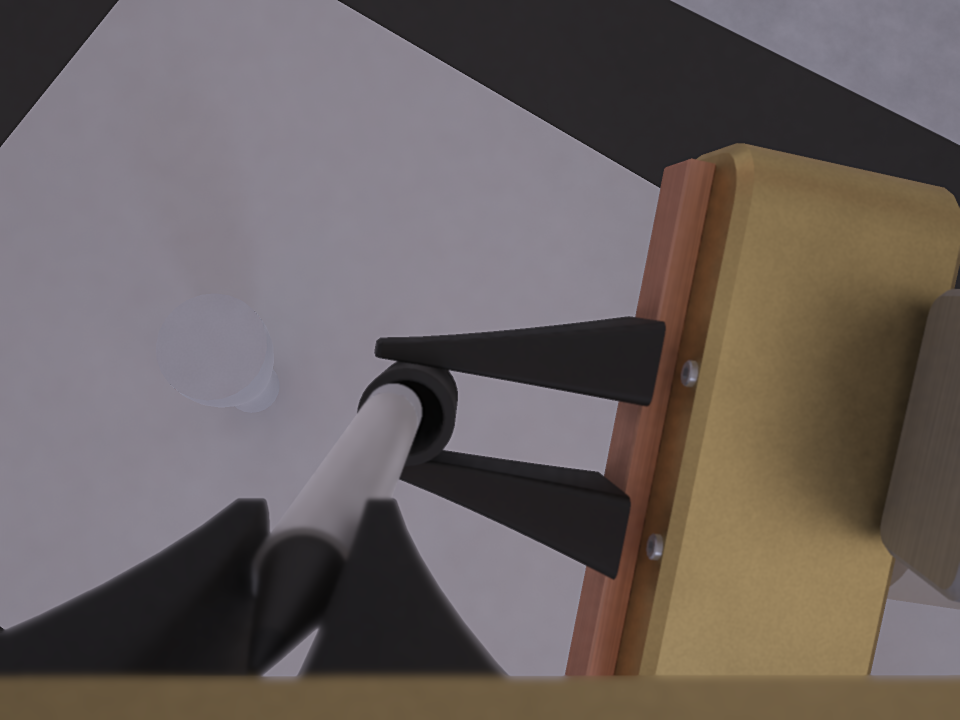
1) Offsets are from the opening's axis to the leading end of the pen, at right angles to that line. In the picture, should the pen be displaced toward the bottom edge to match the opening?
Yes
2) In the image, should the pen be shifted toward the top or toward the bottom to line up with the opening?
Toward the bottom
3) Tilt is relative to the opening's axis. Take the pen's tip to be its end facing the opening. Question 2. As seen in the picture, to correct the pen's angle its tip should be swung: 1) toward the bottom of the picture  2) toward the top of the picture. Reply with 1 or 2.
1
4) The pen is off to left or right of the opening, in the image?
Left
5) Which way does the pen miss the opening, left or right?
left
